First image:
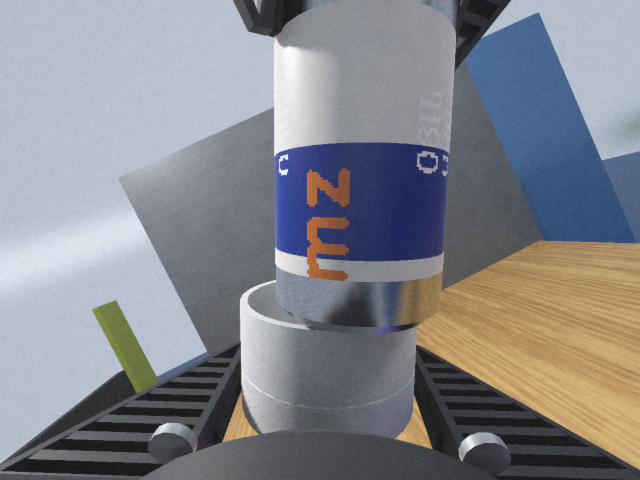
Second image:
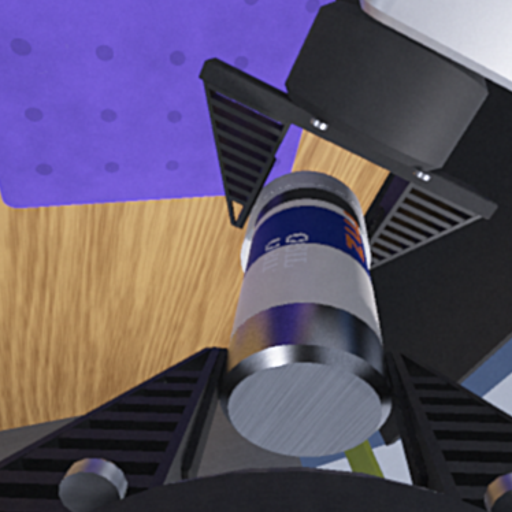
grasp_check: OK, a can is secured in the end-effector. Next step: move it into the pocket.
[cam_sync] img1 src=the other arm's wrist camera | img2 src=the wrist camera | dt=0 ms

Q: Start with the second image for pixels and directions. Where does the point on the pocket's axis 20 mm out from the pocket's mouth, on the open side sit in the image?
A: [304, 306]

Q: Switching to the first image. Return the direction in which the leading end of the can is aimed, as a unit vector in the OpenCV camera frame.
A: [-0.01, 0.99, 0.12]

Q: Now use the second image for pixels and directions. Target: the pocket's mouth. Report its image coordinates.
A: [305, 261]

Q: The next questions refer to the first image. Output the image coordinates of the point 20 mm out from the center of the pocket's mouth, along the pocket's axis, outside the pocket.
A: [329, 212]

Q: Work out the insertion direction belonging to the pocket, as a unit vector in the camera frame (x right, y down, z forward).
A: [-0.01, 0.99, 0.12]

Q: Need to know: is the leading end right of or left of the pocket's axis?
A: Right

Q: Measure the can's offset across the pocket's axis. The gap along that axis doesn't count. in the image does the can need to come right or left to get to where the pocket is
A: left

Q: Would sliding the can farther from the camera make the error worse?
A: No

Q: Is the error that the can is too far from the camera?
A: No

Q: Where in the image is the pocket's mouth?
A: [328, 295]

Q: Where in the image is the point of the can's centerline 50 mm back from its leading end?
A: [361, 38]

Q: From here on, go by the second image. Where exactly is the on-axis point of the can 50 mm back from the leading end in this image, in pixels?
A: [305, 371]

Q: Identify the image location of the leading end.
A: [307, 230]

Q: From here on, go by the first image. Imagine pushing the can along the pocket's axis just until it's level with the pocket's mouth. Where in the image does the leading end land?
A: [355, 313]

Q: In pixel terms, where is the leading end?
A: [355, 305]

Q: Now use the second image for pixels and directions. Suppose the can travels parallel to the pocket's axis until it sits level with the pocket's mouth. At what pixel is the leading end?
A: [307, 227]

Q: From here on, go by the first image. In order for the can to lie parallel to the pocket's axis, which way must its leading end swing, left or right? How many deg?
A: 0°

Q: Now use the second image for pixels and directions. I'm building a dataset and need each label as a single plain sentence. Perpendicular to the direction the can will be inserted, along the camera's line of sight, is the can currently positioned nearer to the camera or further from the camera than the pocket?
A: It is positioned nearer to the camera.

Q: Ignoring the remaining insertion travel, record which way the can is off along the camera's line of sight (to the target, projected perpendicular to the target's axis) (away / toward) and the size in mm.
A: Toward, 13 mm
